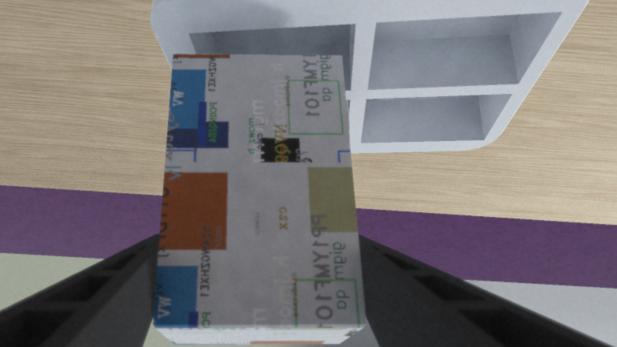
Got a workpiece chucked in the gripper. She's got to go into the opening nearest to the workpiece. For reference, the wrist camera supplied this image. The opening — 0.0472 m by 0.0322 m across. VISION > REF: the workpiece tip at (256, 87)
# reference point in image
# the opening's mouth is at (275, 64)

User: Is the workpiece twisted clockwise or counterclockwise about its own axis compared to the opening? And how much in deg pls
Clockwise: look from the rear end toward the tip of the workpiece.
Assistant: 9 degrees clockwise
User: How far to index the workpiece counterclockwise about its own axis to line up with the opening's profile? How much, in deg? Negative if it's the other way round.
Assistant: 9
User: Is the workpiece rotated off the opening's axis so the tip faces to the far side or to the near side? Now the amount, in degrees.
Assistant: 1 degree to the far side
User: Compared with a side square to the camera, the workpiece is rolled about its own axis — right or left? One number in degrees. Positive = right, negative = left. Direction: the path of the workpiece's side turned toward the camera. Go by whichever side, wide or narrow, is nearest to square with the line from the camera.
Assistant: 1
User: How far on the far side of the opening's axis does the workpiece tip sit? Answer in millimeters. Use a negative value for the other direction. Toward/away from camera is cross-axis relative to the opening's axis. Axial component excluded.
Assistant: -0.6
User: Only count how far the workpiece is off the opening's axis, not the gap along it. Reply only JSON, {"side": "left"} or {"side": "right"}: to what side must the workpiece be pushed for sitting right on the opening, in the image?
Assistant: {"side": "right"}
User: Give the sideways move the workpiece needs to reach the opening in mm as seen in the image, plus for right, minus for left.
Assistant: +5.5 mm
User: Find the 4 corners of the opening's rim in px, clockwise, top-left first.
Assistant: (188, 33), (355, 23), (350, 90), (212, 96)
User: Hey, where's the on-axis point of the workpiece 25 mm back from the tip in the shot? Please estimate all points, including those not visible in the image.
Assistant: (257, 160)
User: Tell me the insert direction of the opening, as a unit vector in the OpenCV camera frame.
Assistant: [0.04, -0.93, 0.37]
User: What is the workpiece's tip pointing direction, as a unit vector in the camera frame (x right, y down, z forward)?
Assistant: [-0.01, -0.92, 0.39]
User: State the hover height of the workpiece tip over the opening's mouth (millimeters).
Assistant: 9.0
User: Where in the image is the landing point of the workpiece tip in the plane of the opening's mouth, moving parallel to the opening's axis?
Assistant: (257, 62)
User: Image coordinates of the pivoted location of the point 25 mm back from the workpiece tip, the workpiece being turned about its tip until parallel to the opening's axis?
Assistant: (252, 161)
